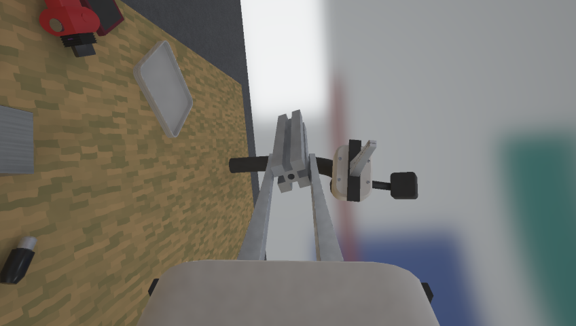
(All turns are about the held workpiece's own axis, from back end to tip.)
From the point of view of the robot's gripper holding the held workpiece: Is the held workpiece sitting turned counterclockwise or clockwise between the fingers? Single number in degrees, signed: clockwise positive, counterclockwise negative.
-18

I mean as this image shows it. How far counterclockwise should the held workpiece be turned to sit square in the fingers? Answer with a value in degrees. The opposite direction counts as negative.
-18

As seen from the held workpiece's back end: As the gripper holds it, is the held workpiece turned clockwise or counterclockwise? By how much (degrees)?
Counterclockwise, 18°
